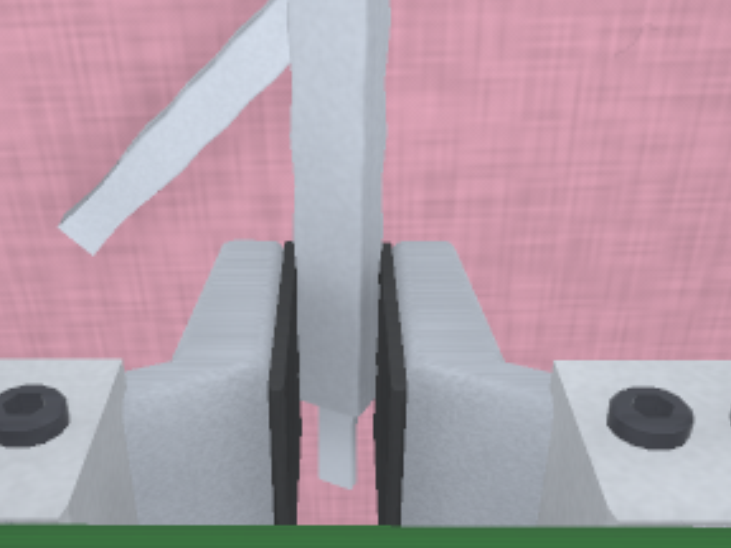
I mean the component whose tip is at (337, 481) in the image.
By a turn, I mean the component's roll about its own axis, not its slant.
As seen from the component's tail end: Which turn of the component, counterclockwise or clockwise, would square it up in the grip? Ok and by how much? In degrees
Counterclockwise, 27°
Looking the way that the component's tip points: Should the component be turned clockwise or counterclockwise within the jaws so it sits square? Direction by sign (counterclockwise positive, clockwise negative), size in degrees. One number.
27
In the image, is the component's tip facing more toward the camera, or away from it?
Away
